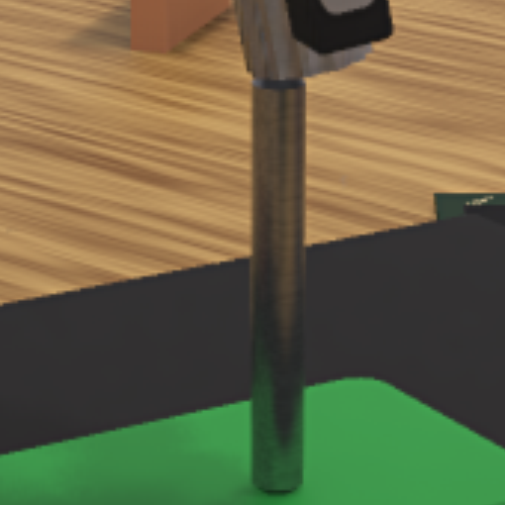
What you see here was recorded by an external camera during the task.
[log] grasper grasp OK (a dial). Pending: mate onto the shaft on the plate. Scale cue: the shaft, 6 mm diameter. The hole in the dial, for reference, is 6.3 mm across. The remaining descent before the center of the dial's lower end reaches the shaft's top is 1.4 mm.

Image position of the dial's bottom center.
(309, 60)

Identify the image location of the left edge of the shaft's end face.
(259, 75)

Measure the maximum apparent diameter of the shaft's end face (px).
38 px

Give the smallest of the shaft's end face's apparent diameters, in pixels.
10 px

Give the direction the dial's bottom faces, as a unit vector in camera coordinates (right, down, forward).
[0.18, 0.95, 0.24]

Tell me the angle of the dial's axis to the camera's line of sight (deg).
76°

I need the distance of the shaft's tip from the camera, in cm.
30.8 cm

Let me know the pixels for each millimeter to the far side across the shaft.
2.3

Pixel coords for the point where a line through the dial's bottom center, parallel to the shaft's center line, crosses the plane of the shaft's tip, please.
(309, 73)

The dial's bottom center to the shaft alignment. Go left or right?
Left

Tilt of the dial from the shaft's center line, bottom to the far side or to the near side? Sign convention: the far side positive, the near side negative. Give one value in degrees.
0

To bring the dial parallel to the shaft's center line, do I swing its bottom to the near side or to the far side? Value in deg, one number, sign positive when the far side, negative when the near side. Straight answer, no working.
0

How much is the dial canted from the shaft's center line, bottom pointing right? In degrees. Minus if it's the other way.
11

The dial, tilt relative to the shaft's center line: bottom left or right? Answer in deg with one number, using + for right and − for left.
11

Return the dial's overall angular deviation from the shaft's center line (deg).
11°
